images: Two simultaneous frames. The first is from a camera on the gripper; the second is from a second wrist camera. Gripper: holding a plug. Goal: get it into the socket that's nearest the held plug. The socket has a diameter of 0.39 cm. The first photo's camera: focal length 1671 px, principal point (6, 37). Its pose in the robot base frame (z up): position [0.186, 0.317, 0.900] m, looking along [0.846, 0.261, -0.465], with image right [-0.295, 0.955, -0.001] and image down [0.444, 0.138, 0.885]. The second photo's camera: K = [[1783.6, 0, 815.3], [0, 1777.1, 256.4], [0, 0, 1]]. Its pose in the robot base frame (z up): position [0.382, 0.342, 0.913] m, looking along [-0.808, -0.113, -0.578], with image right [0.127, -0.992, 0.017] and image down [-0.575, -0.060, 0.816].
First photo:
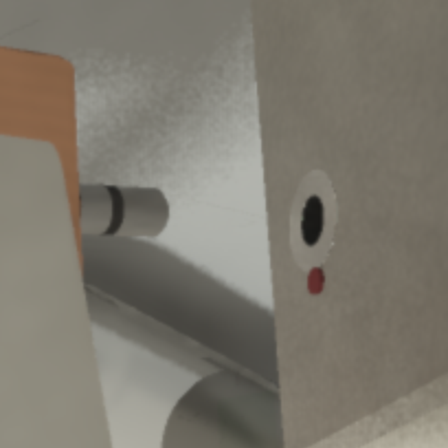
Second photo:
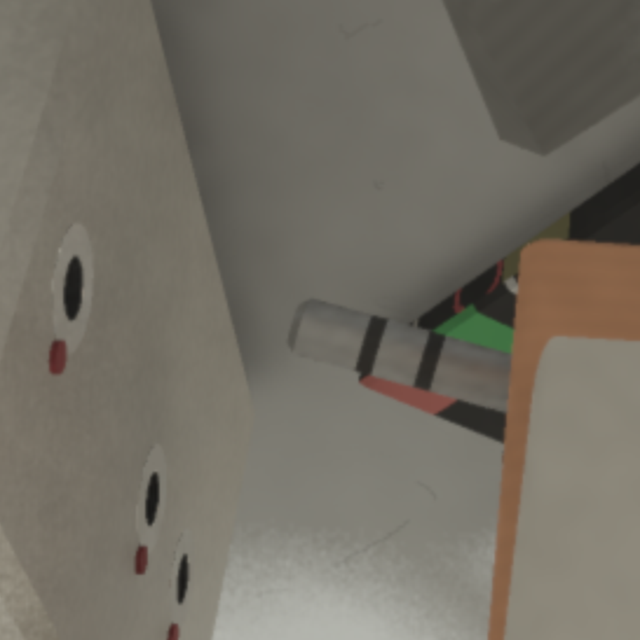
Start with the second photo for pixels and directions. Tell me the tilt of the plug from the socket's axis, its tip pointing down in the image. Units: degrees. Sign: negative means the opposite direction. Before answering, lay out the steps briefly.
Tip at (293, 323)
10 mm back along its center line: (459, 369)
If it were straight, that would be at (465, 333)
The difference has a component of 36.9 px down in the image
At about 16.68 px/mm, that's 36.9 / 16.68 = 2.2 mm
Its rear end leans asin(2.2 / 10) = 13° that way, so its tip points up in the image
Answer: -13
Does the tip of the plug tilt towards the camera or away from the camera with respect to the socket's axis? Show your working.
If it were straight, the plug would be seen about 80° from end-on
It's seen about 85° from end-on
Its rear end leans 85 - 80 = 5° away from the camera, so its tip points towards the camera
Answer: Towards
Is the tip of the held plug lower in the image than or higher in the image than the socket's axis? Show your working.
Tip at (293, 323), socket at (72, 288)
Gap along the axis ≈ 12.6 mm
Pushed straight in, it lands at (71, 311)
Its miss has a component of 23.6 px down in the image
Scale that way ≈ 17.13 px/mm
Offset = 23.6 / 17.13 = 1.4 mm
Answer: Lower
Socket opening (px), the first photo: (312, 220)
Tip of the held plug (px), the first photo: (159, 212)
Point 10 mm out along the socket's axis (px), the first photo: (188, 205)
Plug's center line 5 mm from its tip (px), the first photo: (101, 209)
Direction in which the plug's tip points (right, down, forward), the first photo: [0.87, 0.09, 0.48]
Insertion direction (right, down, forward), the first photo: [0.96, 0.14, 0.26]
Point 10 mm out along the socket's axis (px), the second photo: (249, 297)
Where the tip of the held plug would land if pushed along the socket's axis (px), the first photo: (318, 231)
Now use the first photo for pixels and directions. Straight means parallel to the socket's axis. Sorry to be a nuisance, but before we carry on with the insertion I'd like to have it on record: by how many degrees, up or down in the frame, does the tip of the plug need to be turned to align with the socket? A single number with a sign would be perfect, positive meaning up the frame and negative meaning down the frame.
-3°
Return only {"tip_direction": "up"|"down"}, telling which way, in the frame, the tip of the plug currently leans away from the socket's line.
{"tip_direction": "up"}
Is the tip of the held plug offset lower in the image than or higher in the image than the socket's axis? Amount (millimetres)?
Lower, 0.7 mm
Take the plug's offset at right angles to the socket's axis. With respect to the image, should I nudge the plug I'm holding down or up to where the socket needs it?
up
